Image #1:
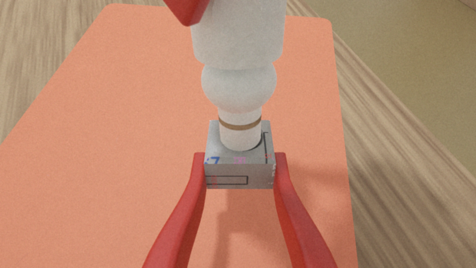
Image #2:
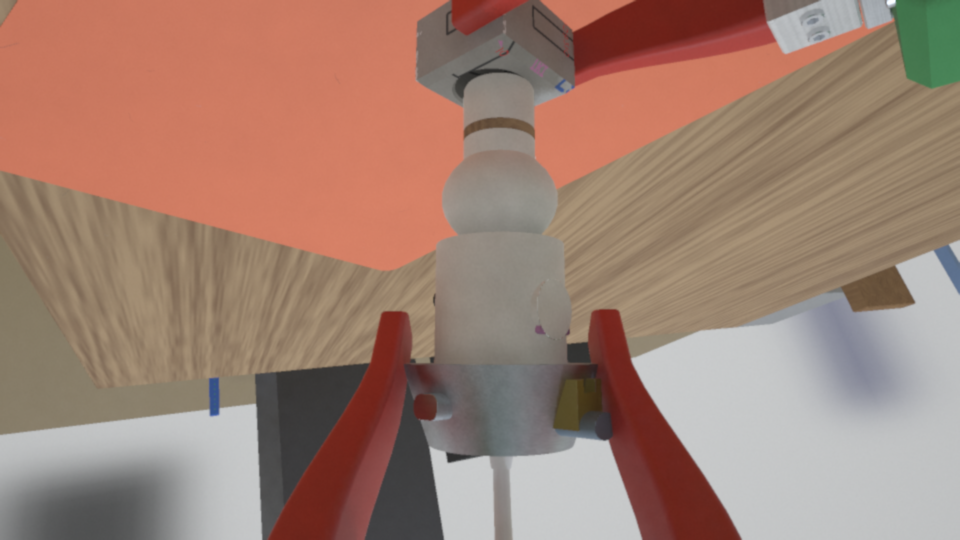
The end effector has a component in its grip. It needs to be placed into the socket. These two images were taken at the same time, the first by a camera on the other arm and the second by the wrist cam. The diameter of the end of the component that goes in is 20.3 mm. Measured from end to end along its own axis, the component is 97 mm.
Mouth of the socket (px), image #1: (242, 135)
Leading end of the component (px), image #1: (240, 137)
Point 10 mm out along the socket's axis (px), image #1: (242, 120)
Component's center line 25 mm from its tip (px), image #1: (239, 95)
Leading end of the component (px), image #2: (498, 90)
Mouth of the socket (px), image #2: (490, 90)
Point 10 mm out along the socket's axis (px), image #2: (490, 122)
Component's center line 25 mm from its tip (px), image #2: (499, 172)
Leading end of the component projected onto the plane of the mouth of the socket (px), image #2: (498, 89)
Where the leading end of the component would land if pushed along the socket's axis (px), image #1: (240, 138)
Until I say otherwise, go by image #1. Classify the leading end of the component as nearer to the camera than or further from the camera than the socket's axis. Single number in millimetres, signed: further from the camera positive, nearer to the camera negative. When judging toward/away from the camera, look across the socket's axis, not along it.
-2.2
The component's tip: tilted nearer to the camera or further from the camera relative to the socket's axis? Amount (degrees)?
Nearer, 1.4°
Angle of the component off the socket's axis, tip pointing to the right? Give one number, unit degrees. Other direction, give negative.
1.3
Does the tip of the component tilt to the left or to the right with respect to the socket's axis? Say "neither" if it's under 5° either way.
neither
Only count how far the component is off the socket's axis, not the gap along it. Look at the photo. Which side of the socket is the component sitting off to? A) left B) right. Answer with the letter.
A
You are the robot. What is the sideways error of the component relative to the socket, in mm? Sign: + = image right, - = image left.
-1.0 mm
